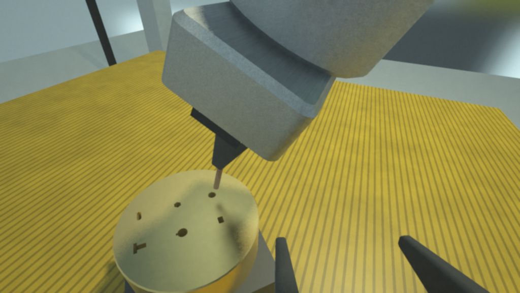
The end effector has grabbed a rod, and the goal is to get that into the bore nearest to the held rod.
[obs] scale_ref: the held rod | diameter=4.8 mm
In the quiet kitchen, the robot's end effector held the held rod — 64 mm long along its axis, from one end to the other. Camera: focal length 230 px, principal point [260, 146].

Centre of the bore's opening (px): [212, 194]
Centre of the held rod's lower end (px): [216, 187]
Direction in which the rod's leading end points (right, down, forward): [-0.25, 0.78, 0.57]
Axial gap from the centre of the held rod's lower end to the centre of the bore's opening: 12 mm
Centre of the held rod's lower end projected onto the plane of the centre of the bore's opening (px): [217, 197]

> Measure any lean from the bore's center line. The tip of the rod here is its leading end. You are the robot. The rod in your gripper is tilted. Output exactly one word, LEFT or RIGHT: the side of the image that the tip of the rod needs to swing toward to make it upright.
RIGHT

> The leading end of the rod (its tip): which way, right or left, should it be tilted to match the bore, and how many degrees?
Right, 13°

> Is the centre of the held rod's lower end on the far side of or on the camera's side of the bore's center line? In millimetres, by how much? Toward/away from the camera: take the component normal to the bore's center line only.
Camera's side, 4 mm
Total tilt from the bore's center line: 13°
